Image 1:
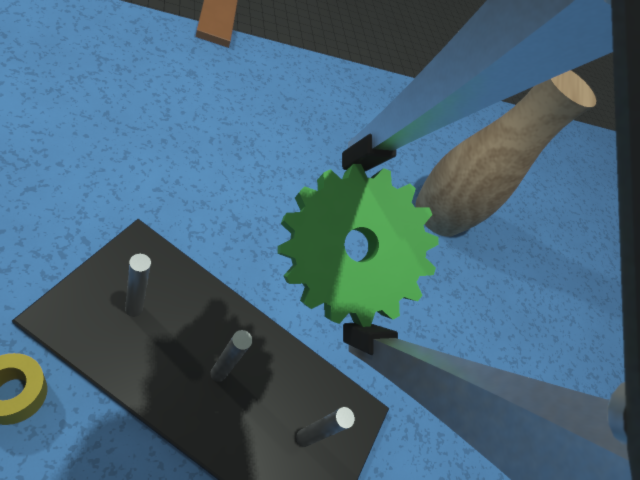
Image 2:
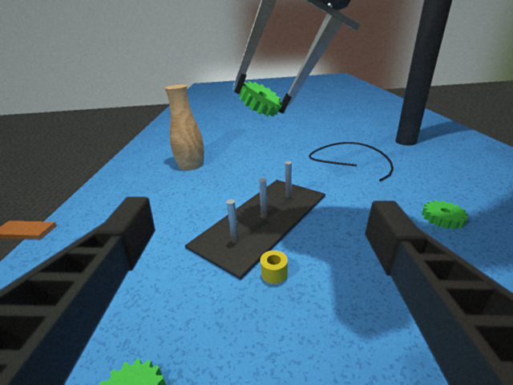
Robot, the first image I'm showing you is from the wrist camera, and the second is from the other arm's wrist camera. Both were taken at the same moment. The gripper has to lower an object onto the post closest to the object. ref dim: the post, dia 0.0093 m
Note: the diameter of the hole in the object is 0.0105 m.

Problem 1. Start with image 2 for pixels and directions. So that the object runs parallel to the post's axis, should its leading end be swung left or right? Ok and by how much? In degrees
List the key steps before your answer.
Leading end at (258, 103)
10 mm back along its center line: (262, 95)
If it were straight, that would be at (258, 94)
The difference has a component of 4.3 px right
At about 0.9 px/mm, that's 4.3 / 0.9 = 4.8 mm
Its top leans asin(4.8 / 10) = 29° that way, so its leading end points left
=> Right, 29 degrees
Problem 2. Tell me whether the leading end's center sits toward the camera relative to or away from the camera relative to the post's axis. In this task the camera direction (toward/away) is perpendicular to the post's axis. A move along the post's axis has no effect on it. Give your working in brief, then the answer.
Image 2: leading end at (258, 103), post at (262, 179)
Image 1: leading end at (352, 246), post at (242, 339)
Let g be the gap along the axis, d the offset away from image 2's camera, and s the offset to the right in image 2
s ≈ 0.2 mm
In image 2 it looks 86.1 mm out along the axis: 0.89 g + 0.46 d = 86.1
In image 1 it looks 11.6 mm across the axis (right is positive): 0.81 d + 0.58 s = 11.6
Solving: g = 89.4 mm, d = 14.2 mm
=> Away
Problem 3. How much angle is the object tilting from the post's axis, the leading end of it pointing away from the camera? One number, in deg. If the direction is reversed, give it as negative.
15
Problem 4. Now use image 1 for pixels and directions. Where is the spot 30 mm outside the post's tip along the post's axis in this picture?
(259, 315)
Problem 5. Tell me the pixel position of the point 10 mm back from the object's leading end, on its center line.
(360, 244)
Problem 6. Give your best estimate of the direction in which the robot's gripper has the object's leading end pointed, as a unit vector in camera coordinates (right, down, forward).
[-0.17, 0.05, 0.98]
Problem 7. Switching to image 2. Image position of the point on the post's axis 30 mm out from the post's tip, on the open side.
(261, 157)
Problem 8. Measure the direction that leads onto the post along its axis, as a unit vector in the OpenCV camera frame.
[0.06, 0.86, 0.50]
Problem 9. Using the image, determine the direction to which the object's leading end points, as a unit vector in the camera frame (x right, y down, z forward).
[-0.42, 0.65, 0.63]
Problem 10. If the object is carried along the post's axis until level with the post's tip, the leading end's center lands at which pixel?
(262, 174)
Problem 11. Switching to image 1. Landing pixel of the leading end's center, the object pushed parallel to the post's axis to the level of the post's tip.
(271, 340)
